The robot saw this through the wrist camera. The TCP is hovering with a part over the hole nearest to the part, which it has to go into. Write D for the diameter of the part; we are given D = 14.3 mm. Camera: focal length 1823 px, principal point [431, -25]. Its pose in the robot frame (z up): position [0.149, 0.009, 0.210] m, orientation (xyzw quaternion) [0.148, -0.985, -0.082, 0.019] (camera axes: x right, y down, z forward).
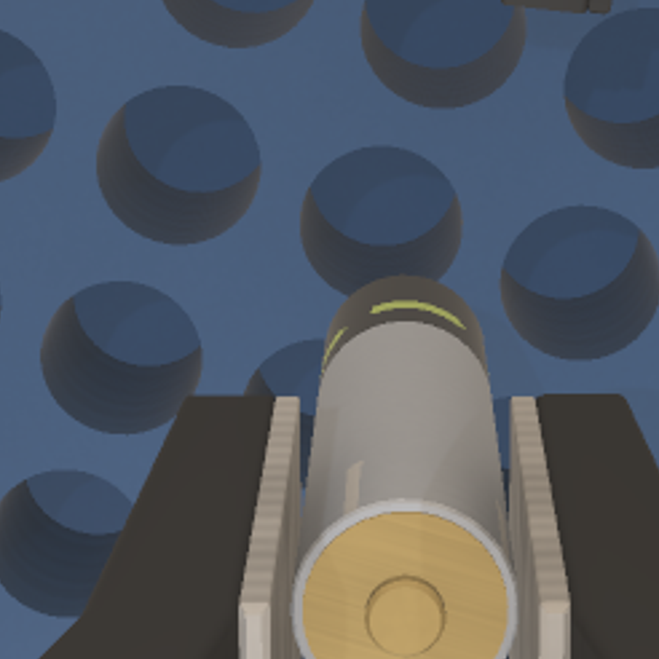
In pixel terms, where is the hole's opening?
[381, 225]

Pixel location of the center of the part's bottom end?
[404, 351]

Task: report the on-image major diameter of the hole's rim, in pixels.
163

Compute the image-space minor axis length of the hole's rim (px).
156

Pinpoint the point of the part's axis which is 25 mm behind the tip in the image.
[404, 458]

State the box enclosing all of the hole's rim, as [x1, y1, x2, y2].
[299, 146, 462, 302]

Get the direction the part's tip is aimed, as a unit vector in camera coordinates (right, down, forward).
[-0.02, -0.12, 0.99]

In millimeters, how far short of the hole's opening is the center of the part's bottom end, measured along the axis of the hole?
26.4 mm

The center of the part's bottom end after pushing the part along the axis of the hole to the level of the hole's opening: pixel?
[405, 257]

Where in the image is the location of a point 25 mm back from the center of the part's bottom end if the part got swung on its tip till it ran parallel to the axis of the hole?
[404, 473]

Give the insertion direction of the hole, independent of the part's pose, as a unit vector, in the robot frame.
[0.00, 0.00, -1.00]

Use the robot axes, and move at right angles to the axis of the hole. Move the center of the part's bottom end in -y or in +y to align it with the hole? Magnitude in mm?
2.6 mm -y

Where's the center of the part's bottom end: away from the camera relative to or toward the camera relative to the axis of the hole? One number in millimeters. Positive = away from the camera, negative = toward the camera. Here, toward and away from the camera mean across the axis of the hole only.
3.4

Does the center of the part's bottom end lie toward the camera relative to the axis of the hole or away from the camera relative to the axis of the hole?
away

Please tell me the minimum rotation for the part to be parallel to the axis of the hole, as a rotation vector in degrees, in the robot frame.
[-3, -1, 0]

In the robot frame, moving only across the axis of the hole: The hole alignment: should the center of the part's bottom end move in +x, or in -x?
+x

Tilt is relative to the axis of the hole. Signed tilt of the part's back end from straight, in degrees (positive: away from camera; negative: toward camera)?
-3°

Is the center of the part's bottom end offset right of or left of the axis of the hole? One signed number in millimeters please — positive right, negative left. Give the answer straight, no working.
2.5
